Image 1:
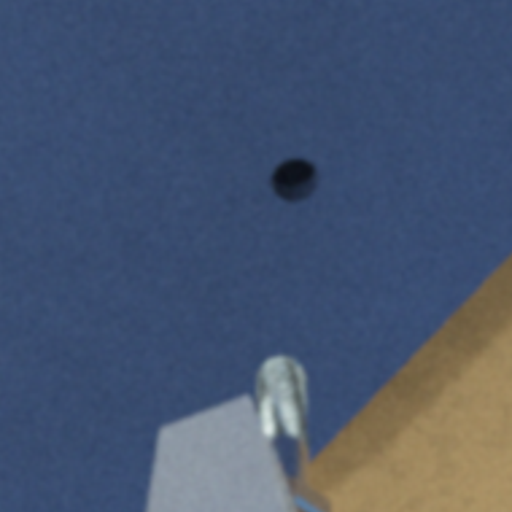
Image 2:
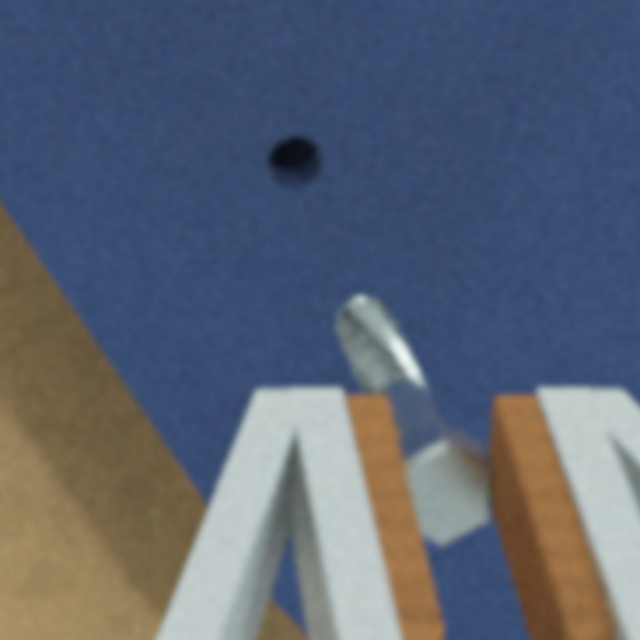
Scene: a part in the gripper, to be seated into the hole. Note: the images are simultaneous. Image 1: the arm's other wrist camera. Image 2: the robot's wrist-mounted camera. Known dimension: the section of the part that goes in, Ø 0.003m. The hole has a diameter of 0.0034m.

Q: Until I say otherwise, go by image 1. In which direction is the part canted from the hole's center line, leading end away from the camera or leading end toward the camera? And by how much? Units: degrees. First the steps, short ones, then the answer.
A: Leading end at (281, 376)
10 mm back along its center line: (283, 462)
If it were straight, that would be at (292, 463)
The difference has a component of 2.9 px toward the camera
At about 14.25 px/mm, that's 2.9 / 14.25 = 0.2 mm
Its back end leans asin(0.2 / 10) = 1° that way, so its leading end points away from the camera
Answer: 1 degree away
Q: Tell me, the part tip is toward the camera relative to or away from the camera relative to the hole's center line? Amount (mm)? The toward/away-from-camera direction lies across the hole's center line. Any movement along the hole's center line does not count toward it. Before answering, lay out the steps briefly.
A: Image 1: leading end at (281, 376), hole at (294, 180)
Image 2: leading end at (363, 321), hole at (294, 162)
Let g be the gap along the axis, d the offset away from image 1's camera, and s the offset to the right in image 1
s ≈ -2.7 mm
In image 1 it looks 11.7 mm out along the axis: 0.44 g + 0.9 d + 0.02 s = 11.7
In image 2 it looks 8.7 mm out along the axis: 0.44 g - 0.46 d + 0.77 s = 8.7
Solving: g = 25.2 mm, d = 0.7 mm
Answer: 0.7 mm away
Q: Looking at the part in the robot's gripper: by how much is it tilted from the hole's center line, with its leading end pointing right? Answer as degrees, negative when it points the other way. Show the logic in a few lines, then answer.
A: Leading end at (281, 376)
10 mm back along its center line: (283, 462)
If it were straight, that would be at (292, 463)
The difference has a component of 8.5 px left
At about 17.39 px/mm, that's 8.5 / 17.39 = 0.5 mm
Its back end leans asin(0.5 / 10) = 3° that way, so its leading end points right
Answer: +3
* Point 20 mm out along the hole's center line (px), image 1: (317, 316)
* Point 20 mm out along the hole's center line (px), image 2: (349, 321)
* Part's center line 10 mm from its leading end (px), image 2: (406, 414)
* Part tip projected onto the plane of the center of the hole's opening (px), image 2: (292, 119)
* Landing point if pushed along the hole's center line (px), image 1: (258, 197)
